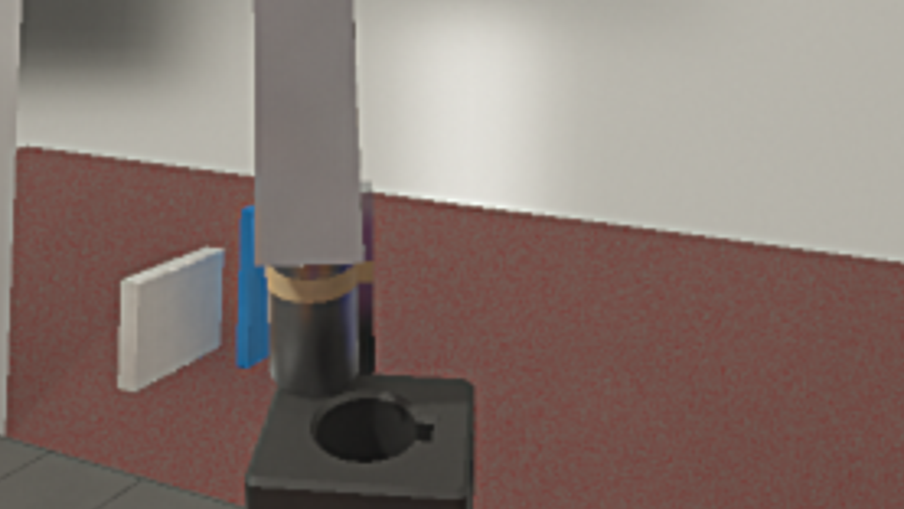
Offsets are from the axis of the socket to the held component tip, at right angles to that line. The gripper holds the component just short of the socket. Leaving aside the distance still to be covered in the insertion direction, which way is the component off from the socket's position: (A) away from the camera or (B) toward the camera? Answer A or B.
A
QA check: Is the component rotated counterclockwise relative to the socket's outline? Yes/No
Yes
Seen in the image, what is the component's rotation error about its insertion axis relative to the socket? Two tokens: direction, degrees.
anticlockwise 9
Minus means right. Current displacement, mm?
3.6 mm
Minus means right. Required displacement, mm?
-3.6 mm
